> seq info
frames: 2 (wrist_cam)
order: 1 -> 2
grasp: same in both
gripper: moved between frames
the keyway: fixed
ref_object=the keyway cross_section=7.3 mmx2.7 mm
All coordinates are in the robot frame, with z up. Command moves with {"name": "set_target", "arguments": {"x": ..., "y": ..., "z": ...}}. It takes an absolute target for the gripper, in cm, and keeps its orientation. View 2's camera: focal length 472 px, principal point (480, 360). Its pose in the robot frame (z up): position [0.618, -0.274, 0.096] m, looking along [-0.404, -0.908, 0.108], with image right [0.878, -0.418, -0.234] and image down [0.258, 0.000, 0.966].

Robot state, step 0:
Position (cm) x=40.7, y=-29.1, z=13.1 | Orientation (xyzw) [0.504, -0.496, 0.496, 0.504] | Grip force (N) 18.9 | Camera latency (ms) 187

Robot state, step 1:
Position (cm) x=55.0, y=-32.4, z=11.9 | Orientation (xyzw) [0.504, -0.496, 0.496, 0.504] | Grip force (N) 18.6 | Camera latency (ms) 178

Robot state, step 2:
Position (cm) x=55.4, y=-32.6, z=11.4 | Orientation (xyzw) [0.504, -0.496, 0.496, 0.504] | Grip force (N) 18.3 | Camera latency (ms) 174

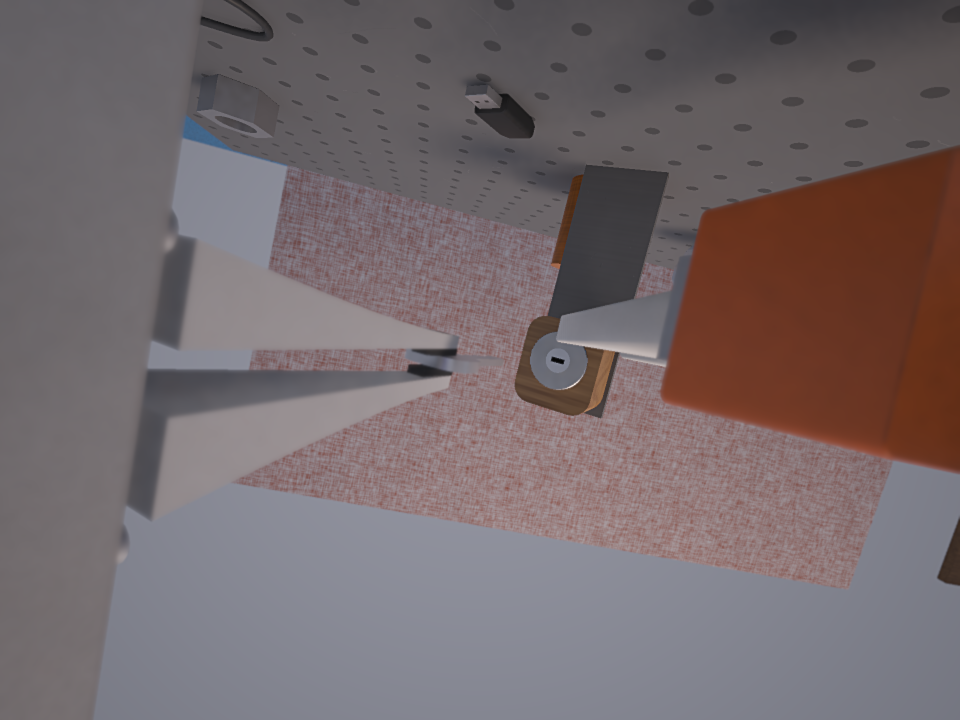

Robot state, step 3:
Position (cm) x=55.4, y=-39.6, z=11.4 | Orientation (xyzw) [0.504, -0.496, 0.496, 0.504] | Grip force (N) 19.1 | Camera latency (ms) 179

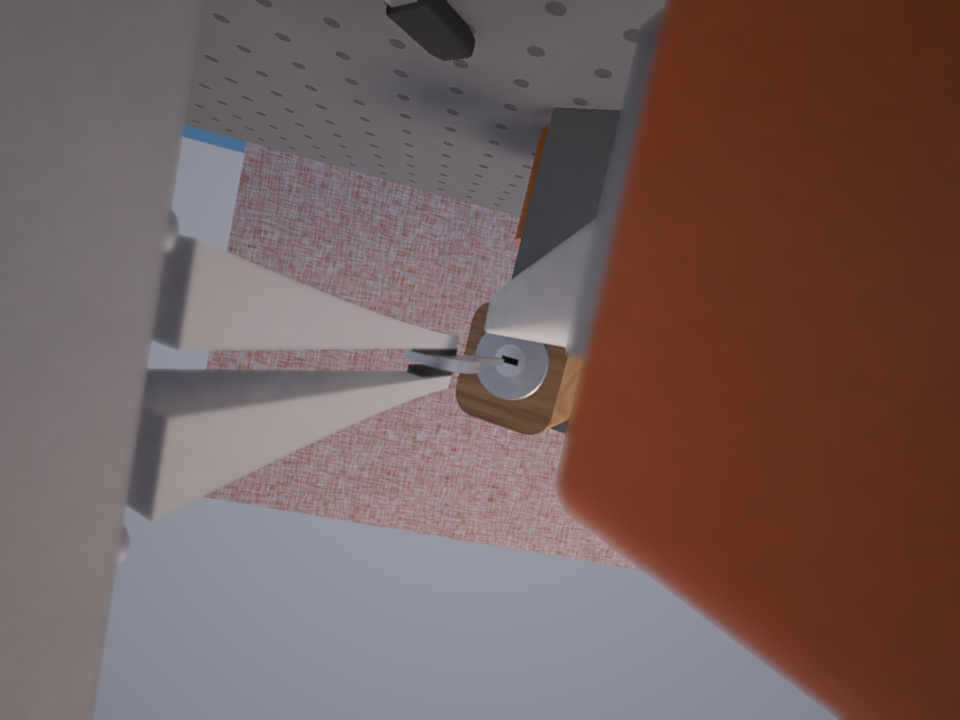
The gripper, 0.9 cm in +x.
{"name": "set_target", "arguments": {"x": 56.3, "y": -39.6, "z": 11.4}}

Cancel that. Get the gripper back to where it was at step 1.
{"name": "set_target", "arguments": {"x": 55.0, "y": -32.4, "z": 11.9}}

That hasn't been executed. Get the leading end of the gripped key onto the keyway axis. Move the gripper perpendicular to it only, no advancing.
{"name": "set_target", "arguments": {"x": 55.6, "y": -39.6, "z": 11.4}}

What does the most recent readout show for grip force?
19.1 N
